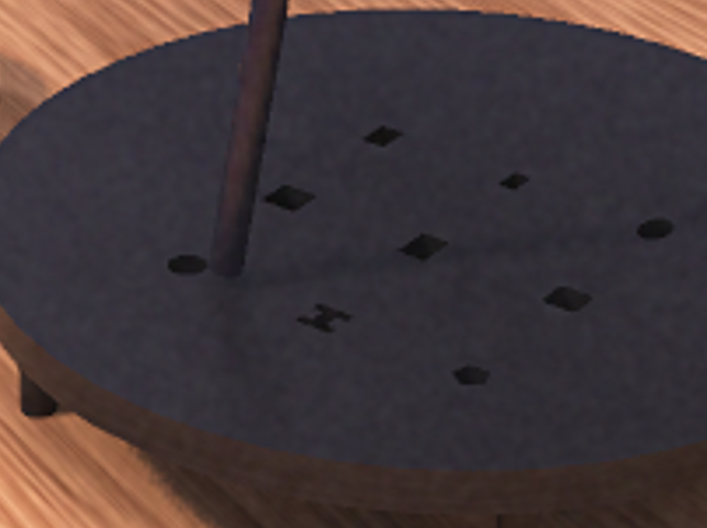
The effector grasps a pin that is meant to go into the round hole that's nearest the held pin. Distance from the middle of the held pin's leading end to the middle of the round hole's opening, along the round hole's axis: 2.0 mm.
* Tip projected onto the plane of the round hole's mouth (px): (225, 283)
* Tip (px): (225, 268)
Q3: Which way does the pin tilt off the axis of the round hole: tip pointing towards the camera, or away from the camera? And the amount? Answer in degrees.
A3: Towards, 1 degree
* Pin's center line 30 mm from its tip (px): (263, 43)
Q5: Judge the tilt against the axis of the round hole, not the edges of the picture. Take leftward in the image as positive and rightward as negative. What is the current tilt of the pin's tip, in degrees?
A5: 8°
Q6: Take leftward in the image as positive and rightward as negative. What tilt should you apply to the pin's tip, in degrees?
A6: -8°
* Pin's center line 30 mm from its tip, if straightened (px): (227, 44)
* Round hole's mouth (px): (187, 265)
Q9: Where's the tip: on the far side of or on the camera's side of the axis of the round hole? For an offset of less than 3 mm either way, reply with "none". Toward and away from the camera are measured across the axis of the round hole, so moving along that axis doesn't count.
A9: Camera's side
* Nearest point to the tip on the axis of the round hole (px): (187, 250)
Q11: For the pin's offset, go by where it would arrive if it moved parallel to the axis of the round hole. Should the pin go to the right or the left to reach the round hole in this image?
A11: The left
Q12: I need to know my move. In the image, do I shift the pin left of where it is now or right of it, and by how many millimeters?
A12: Left of it, 5 mm
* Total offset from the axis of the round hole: 6 mm
